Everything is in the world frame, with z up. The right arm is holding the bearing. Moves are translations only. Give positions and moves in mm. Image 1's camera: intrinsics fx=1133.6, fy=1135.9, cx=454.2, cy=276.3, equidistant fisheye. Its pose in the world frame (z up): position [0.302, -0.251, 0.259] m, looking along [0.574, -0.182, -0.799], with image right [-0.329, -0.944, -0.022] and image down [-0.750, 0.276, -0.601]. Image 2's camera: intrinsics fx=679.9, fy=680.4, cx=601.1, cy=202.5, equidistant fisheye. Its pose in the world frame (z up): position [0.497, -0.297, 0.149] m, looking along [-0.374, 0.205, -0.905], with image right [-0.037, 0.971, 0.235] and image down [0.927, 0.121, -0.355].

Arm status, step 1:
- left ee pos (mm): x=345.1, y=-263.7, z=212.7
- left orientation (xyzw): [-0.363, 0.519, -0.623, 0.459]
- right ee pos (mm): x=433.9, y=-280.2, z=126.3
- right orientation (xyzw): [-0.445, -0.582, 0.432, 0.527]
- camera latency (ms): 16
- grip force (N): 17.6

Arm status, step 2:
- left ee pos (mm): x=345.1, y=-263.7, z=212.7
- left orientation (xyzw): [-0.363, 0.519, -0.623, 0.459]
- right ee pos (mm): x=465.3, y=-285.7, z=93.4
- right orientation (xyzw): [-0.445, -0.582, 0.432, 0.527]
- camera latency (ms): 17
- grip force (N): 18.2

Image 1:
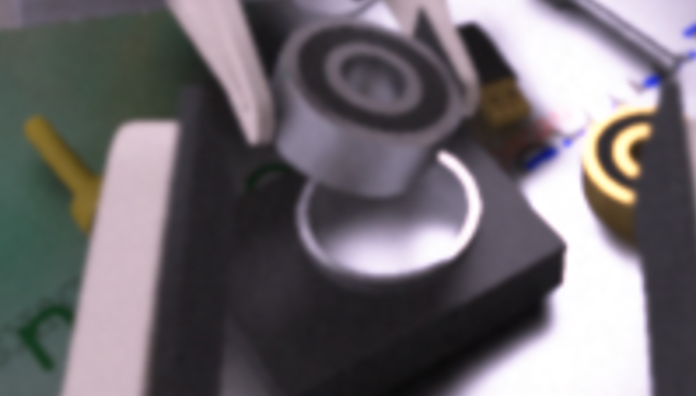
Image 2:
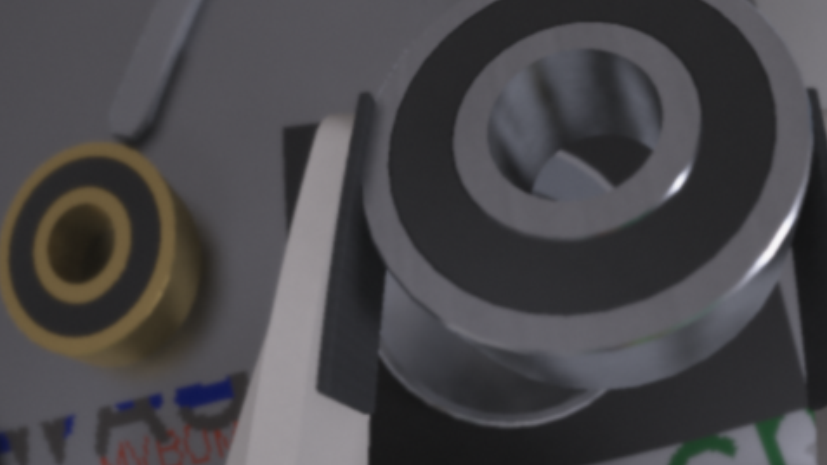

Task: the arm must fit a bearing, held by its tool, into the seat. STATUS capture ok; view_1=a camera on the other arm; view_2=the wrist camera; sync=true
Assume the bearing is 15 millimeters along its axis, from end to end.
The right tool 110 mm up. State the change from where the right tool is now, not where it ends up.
x=0.0, y=0.0, z=110.0
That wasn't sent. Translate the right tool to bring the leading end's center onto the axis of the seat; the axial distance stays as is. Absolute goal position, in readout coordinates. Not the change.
x=466.0, y=-291.9, z=93.4
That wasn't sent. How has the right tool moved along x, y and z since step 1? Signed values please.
x=31.4, y=-5.5, z=-32.9
